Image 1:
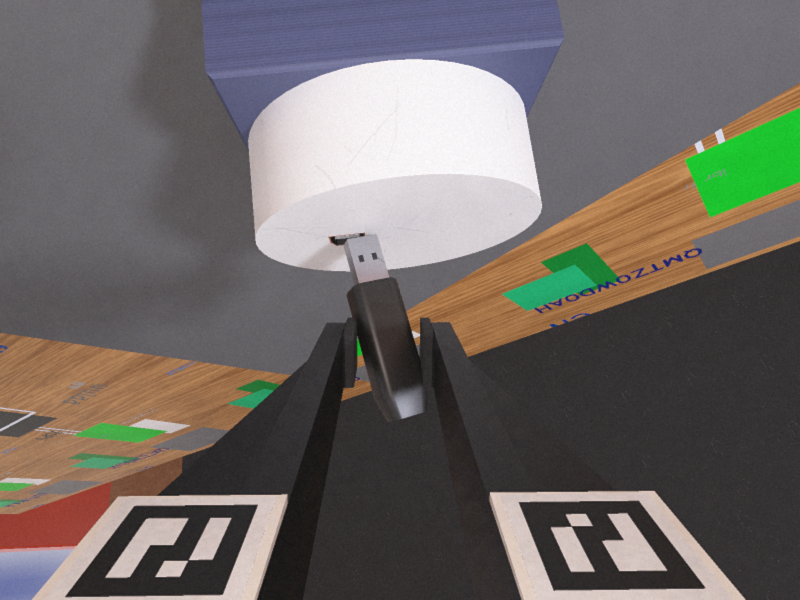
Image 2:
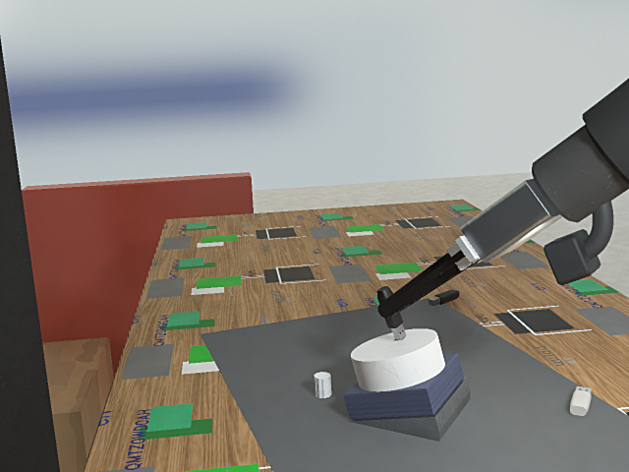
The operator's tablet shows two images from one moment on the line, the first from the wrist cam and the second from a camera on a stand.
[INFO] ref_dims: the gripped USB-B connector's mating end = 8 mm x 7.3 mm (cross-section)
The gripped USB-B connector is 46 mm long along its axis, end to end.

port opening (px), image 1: [347, 239]
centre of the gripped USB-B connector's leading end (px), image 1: [358, 241]
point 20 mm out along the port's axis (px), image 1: [355, 314]
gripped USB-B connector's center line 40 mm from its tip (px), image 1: [401, 393]
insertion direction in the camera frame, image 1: [-0.12, -0.97, 0.19]
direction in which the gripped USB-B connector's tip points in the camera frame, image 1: [-0.27, -0.95, 0.18]
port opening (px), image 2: [399, 338]
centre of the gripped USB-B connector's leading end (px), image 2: [400, 337]
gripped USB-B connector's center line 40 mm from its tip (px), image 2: [385, 294]
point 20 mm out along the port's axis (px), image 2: [393, 316]
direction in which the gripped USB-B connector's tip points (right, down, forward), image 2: [0.34, 0.91, 0.23]
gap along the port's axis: 1.5 mm
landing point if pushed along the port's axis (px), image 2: [400, 339]
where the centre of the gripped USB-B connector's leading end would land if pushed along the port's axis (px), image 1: [357, 235]

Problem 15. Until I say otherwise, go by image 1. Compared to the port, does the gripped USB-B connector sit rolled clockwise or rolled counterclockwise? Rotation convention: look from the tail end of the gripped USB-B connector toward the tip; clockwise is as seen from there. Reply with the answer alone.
clockwise

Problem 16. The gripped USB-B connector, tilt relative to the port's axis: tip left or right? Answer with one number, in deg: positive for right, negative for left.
-9

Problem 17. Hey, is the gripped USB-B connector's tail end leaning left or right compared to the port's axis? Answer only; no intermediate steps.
right

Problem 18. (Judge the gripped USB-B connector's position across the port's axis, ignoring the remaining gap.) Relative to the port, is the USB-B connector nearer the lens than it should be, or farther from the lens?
Nearer

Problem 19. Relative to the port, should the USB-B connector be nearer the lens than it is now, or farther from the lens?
Farther
